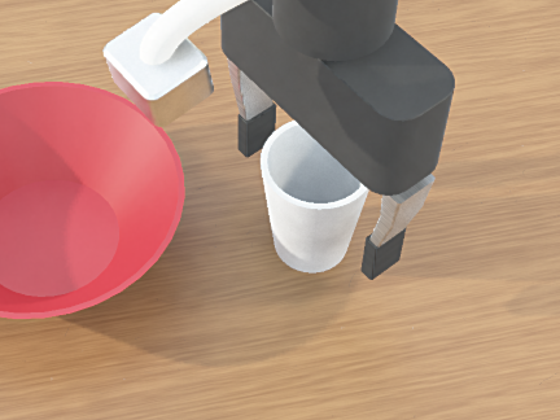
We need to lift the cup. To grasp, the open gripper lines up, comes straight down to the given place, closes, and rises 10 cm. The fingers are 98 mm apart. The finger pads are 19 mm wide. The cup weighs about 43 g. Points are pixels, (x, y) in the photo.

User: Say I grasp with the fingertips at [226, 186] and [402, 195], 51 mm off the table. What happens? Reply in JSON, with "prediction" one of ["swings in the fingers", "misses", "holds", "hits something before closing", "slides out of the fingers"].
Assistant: {"prediction": "holds"}
